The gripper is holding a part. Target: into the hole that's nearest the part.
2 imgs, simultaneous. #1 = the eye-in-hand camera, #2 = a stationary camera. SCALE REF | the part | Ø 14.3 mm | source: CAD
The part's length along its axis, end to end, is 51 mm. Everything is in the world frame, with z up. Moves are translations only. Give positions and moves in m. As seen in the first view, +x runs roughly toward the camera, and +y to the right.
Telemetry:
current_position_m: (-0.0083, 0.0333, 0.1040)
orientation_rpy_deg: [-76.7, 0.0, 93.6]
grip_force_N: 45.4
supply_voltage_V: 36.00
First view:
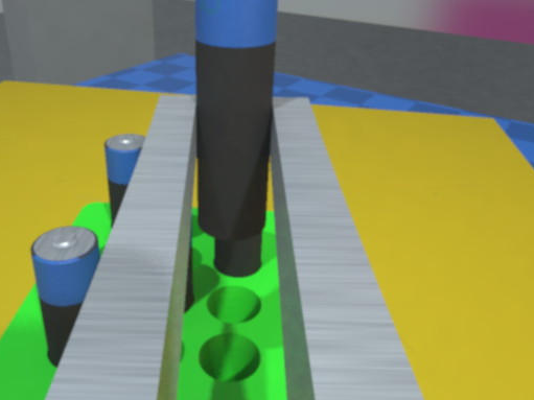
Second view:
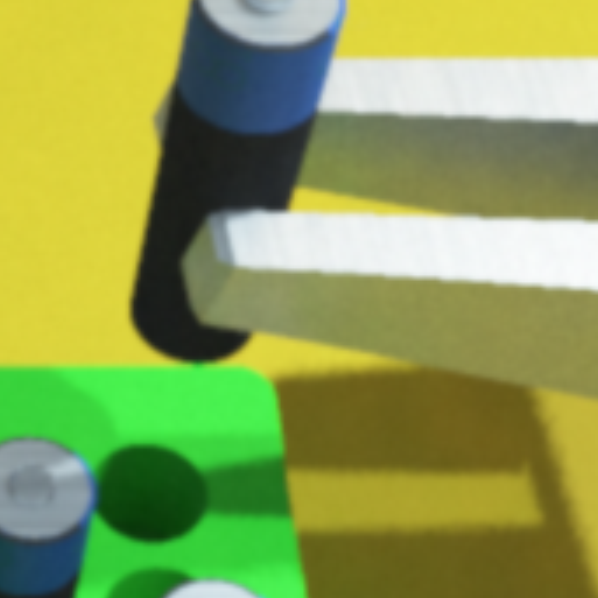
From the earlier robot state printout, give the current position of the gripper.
(-0.0083, 0.0333, 0.1040)
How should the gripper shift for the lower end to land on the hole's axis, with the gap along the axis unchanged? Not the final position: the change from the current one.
(0.0000, 0.0003, 0.0000)
